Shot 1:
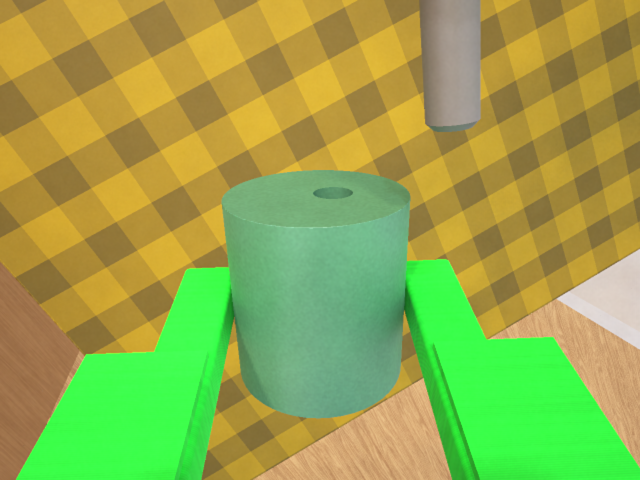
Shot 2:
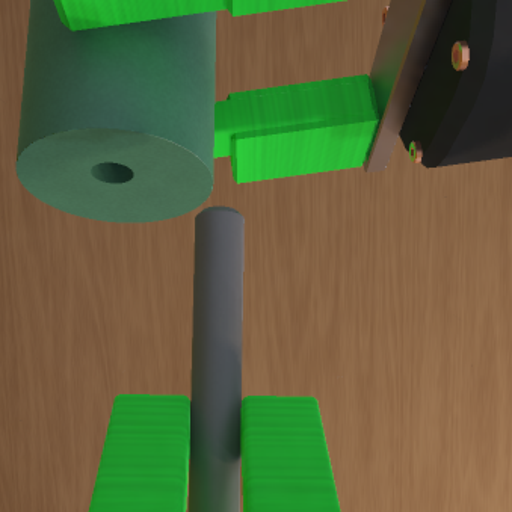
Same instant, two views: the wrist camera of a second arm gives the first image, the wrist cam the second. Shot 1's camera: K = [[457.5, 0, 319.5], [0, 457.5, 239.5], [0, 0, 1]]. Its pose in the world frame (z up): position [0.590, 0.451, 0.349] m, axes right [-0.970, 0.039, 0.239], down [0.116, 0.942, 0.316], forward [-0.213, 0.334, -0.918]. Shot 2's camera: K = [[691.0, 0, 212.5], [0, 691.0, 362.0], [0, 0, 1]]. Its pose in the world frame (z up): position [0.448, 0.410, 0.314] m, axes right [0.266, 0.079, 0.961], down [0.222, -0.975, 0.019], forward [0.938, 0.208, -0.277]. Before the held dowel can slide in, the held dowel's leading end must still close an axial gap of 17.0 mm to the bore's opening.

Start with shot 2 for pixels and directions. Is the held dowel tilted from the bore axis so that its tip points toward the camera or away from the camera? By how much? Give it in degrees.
toward, 7°

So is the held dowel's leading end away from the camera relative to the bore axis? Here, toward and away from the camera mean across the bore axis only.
no

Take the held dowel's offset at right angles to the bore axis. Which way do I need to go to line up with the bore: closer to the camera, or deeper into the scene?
Deeper into the scene.

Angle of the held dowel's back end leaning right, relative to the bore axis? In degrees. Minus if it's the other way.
0

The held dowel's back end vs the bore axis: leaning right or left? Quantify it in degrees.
0°
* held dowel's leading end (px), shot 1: (452, 127)
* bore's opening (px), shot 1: (332, 192)
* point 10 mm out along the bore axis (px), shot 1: (332, 146)
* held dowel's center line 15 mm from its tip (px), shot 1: (449, 22)
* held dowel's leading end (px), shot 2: (219, 212)
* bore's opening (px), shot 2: (112, 173)
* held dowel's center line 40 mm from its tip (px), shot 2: (215, 451)
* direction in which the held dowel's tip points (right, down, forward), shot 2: [0.02, -0.99, 0.11]
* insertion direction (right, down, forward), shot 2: [0.02, -0.97, 0.23]
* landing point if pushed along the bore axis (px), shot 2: (221, 121)
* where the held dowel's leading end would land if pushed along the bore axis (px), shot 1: (443, 229)
